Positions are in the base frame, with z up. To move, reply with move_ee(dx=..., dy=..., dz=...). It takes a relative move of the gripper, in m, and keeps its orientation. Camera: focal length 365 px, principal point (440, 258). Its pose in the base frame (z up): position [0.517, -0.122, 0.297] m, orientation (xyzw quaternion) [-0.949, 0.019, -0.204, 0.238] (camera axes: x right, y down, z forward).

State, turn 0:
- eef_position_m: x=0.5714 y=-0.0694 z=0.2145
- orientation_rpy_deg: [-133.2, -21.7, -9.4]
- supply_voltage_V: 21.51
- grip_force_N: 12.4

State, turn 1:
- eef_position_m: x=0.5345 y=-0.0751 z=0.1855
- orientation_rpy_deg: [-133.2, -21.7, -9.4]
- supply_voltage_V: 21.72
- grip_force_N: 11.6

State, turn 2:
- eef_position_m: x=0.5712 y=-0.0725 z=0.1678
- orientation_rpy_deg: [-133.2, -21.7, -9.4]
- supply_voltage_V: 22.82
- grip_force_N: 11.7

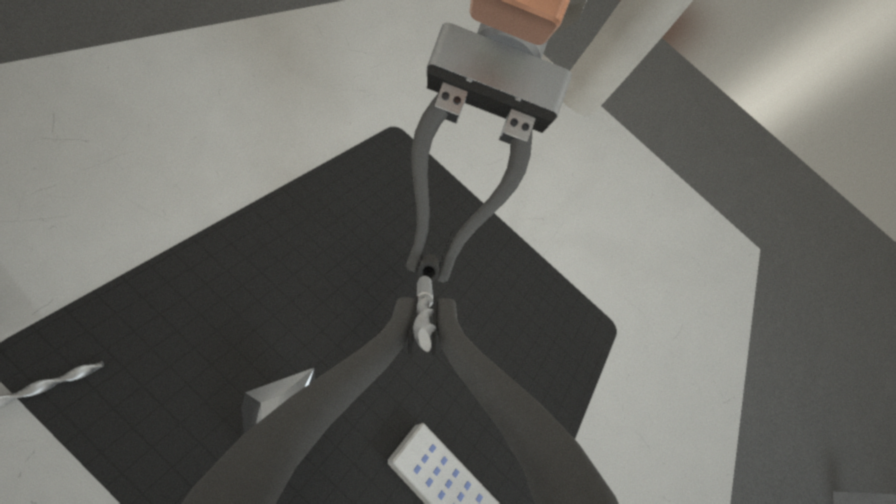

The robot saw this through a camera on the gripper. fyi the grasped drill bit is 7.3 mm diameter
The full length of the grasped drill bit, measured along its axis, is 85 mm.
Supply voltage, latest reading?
22.82 V

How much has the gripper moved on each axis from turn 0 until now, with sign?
x=-0.0002 y=-0.0031 z=-0.0467

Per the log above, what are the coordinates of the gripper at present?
x=0.5712 y=-0.0725 z=0.1678

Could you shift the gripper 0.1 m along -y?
move_ee(dx=0.0000, dy=-0.1000, dz=0.0000)
